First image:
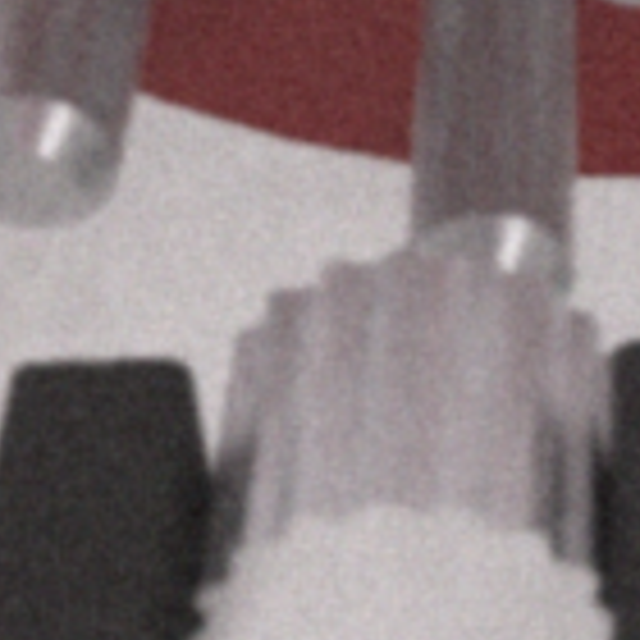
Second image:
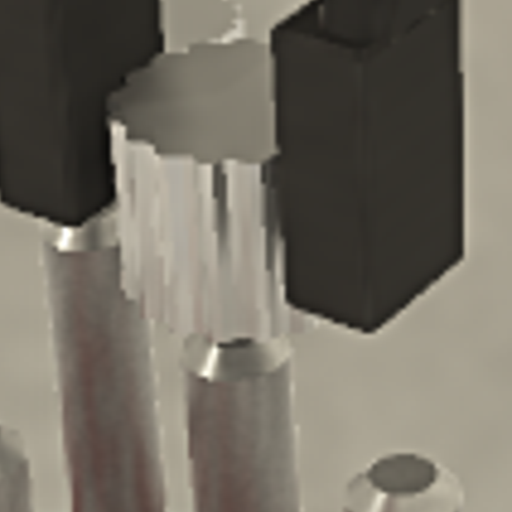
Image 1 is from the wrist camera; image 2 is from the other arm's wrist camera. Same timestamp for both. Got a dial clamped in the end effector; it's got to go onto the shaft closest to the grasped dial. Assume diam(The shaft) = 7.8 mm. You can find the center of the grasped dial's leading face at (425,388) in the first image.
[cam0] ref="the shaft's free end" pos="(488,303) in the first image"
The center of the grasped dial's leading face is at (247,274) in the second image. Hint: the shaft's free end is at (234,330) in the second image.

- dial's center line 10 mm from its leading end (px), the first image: (412,574)
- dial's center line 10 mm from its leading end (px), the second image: (239,147)
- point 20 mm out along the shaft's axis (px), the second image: (216,79)
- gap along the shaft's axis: 6.1 mm
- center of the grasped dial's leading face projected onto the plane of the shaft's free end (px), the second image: (252,348)
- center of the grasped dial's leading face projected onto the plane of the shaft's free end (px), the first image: (431,286)

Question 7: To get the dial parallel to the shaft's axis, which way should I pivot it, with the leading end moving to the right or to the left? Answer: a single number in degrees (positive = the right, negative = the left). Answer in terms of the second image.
0

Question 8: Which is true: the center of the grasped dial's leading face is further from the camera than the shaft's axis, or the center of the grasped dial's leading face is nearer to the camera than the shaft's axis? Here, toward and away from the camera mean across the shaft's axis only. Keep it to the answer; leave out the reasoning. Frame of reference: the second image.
nearer

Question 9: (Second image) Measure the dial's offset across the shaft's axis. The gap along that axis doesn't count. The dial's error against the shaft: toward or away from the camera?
Toward
